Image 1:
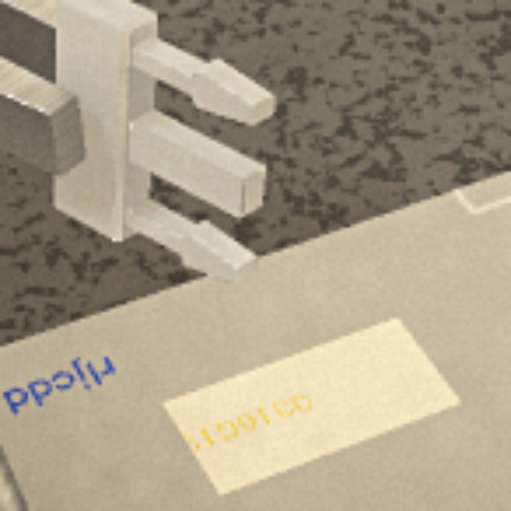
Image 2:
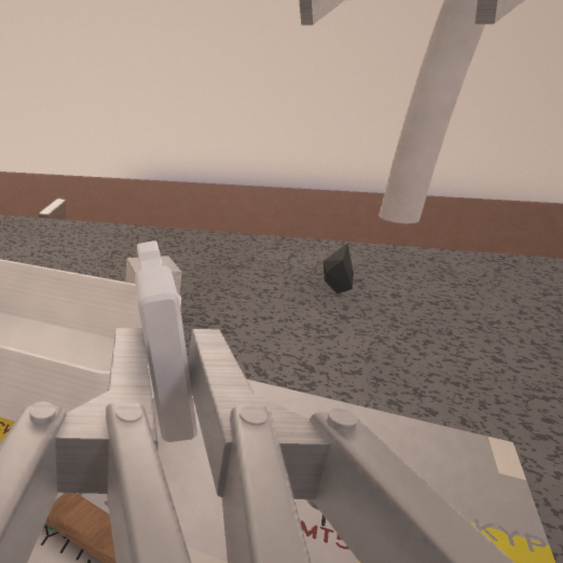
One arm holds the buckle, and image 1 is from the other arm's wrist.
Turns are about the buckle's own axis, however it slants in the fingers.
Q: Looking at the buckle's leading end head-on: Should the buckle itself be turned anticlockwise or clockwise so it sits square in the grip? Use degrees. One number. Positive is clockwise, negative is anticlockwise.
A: -12
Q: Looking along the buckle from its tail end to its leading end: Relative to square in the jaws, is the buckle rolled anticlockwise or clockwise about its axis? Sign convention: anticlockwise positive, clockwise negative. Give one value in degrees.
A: 12
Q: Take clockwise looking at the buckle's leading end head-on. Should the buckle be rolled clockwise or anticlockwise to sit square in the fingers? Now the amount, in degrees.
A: 12° anticlockwise
